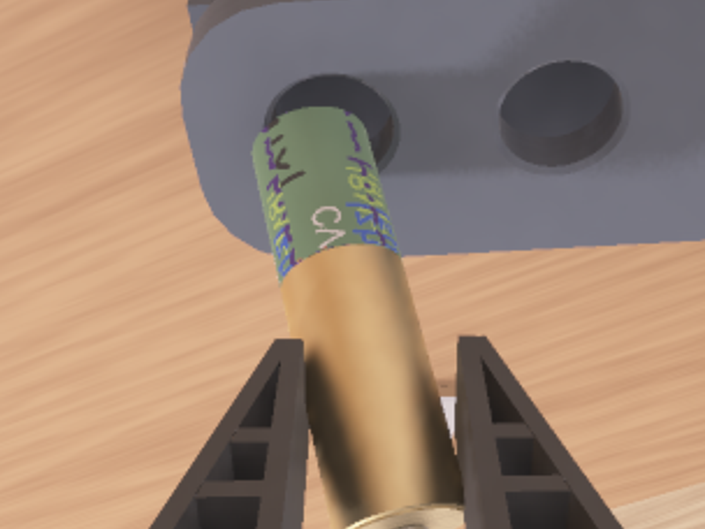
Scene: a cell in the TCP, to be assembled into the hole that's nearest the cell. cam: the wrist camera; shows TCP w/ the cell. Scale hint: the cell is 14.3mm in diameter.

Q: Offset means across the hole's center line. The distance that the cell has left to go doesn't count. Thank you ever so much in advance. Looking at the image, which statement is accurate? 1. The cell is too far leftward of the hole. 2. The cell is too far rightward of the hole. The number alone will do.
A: 1
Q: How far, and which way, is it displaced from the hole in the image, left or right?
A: 2.7 mm left
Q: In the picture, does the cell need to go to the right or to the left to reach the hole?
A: It needs to go to the right.
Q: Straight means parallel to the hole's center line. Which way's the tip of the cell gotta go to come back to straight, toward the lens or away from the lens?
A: Away
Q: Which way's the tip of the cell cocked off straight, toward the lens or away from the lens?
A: Toward
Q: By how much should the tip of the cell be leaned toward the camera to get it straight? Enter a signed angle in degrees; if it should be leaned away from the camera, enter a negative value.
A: -14°
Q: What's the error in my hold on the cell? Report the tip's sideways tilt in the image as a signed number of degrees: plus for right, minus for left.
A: -13°
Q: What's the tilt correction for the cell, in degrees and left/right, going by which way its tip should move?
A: 13° right
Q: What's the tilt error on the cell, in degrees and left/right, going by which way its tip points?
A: 13° left
